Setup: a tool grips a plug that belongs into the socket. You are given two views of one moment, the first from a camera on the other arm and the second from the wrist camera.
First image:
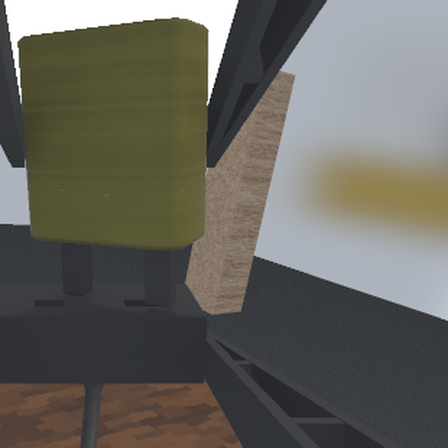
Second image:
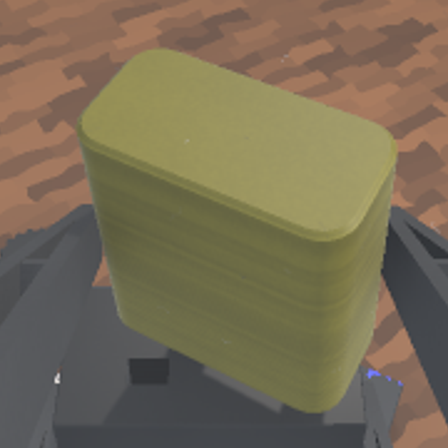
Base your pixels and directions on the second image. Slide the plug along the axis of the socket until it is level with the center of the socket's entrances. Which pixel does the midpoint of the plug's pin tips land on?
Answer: x=246, y=370
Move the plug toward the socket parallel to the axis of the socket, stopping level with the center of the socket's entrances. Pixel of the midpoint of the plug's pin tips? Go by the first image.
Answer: x=117, y=302
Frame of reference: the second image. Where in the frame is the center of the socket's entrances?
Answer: x=212, y=371
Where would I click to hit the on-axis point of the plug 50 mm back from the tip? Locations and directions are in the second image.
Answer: x=236, y=179
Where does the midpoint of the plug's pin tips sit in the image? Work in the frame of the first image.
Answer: x=117, y=298
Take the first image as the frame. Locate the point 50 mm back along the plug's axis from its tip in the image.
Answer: x=111, y=79
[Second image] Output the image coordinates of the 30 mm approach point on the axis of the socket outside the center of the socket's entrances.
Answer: x=210, y=267
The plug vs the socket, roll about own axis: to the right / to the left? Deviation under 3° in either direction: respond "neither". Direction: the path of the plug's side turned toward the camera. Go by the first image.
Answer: Left
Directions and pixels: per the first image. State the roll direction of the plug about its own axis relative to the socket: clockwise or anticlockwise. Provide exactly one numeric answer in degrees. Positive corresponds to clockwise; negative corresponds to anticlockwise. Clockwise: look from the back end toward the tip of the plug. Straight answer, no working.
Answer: 29
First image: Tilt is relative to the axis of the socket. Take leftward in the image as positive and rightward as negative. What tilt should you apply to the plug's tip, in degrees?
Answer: 2°
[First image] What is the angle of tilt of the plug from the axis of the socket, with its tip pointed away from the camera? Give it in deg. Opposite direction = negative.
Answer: 1
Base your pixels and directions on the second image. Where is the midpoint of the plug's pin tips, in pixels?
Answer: x=246, y=367
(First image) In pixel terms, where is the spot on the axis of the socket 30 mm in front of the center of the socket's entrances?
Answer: x=94, y=177
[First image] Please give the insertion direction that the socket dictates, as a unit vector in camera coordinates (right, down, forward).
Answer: [0.00, 0.96, 0.27]
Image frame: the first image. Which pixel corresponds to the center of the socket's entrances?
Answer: x=94, y=303
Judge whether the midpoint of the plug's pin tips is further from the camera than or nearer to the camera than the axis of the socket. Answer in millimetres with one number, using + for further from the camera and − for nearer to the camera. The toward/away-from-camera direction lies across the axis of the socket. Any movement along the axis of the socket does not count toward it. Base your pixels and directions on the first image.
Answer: 0.3
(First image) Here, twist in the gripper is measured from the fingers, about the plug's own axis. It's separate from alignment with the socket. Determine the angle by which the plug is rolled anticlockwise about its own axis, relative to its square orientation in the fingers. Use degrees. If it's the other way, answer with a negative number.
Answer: -29
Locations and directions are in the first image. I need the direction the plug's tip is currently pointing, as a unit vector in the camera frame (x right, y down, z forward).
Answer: [0.04, 0.96, 0.28]
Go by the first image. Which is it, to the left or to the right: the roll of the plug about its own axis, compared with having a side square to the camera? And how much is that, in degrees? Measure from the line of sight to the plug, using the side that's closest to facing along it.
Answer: Left, 26°
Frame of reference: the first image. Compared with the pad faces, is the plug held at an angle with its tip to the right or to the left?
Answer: Right
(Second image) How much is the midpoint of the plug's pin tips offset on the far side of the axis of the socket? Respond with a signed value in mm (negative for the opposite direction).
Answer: 0.1
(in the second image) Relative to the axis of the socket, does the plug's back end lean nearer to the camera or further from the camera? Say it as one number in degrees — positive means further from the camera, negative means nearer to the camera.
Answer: -1
